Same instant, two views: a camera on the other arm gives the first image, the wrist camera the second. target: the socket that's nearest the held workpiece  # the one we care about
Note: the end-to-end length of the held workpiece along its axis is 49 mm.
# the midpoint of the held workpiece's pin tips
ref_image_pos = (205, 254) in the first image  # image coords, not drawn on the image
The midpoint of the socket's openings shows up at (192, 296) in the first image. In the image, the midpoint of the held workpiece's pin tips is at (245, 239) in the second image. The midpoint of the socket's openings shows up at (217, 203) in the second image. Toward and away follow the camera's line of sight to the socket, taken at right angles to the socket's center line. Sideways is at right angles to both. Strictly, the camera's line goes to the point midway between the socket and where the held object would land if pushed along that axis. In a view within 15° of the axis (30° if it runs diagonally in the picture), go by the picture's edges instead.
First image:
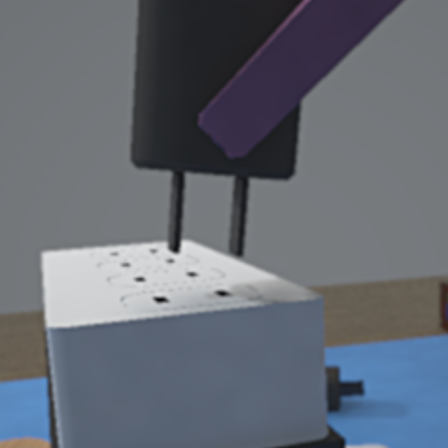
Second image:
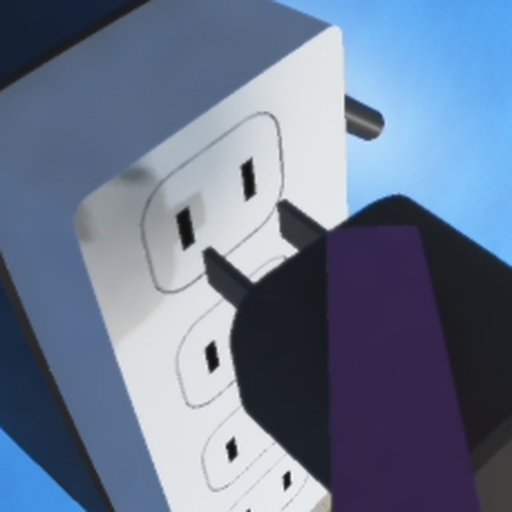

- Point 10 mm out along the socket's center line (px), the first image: (188, 247)
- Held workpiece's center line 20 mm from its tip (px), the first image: (212, 152)
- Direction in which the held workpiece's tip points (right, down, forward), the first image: [-0.08, 0.98, 0.15]
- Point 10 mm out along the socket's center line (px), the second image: (269, 235)
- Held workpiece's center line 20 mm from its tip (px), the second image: (346, 322)
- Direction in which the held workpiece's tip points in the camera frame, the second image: [-0.64, -0.48, 0.60]
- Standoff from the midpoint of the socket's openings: 8.4 mm
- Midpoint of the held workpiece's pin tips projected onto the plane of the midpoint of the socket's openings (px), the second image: (201, 212)
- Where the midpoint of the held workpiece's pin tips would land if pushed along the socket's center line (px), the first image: (207, 295)
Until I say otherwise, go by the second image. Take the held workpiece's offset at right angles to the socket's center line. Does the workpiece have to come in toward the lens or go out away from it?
out
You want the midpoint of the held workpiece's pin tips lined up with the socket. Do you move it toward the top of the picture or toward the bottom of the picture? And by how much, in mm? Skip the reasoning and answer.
2.2 mm up
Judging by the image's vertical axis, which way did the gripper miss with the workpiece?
Down
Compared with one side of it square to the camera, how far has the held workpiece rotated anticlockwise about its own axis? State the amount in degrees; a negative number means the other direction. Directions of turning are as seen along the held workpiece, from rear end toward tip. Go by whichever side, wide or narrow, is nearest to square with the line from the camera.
-28.2
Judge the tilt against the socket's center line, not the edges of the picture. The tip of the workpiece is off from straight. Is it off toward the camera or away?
away
